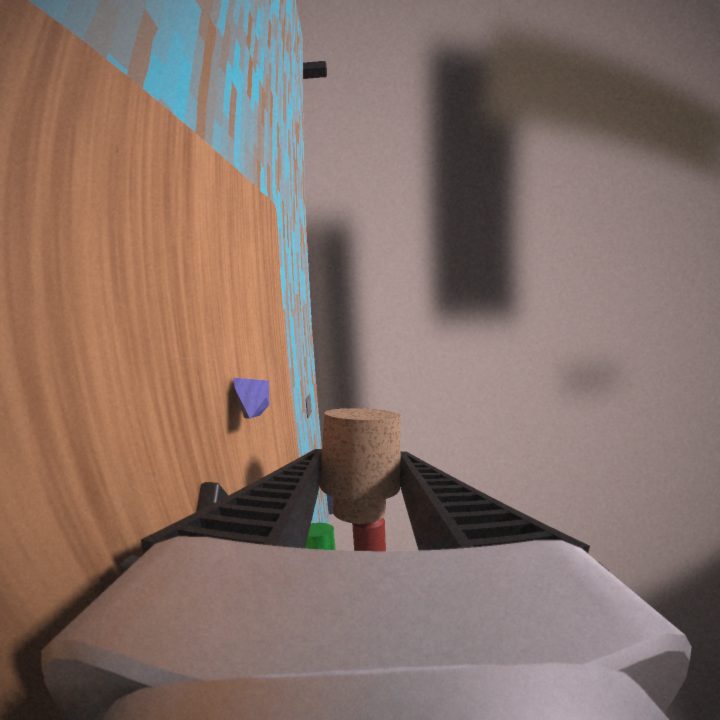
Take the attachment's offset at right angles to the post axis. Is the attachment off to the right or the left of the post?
It's off to the left.
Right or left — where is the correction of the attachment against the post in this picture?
Right
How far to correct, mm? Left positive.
-4 mm
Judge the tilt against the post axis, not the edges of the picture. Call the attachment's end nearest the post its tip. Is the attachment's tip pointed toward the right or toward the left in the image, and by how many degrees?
Toward the left, 5°
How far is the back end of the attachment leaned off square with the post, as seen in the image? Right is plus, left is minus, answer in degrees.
5°
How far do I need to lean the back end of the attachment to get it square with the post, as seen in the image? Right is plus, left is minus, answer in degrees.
-5°
